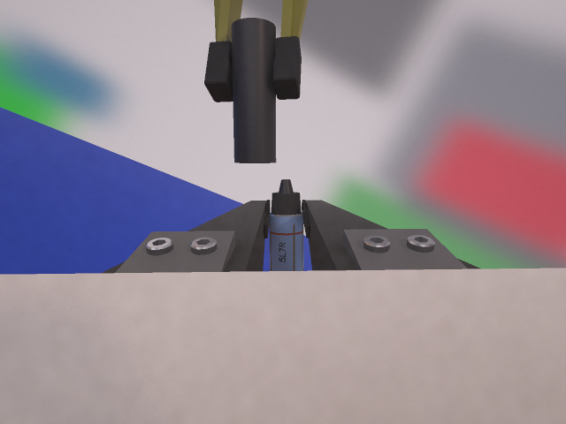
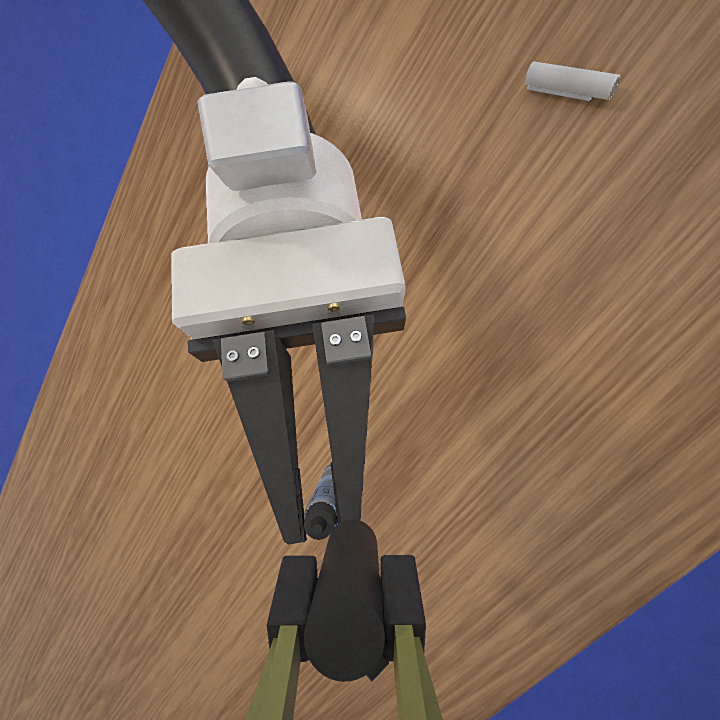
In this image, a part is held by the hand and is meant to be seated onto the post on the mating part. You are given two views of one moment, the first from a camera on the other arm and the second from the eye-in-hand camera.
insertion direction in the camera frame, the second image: [0.00, 0.09, 1.00]
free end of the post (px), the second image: [317, 529]
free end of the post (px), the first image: [285, 179]
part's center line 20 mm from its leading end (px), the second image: [350, 572]
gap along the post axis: 6.3 mm
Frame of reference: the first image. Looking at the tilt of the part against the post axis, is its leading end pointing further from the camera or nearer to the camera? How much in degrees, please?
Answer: 0°
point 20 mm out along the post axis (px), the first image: [285, 124]
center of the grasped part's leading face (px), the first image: [255, 163]
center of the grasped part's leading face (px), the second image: [352, 544]
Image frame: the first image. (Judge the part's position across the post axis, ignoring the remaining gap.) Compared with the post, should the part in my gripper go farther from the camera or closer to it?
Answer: It should go closer to the camera.
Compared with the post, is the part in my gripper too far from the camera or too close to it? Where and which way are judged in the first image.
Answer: It's too far from the camera.
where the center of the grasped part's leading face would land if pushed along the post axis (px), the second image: [352, 537]
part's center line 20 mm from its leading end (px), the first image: [254, 109]
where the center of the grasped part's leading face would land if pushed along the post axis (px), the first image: [255, 179]
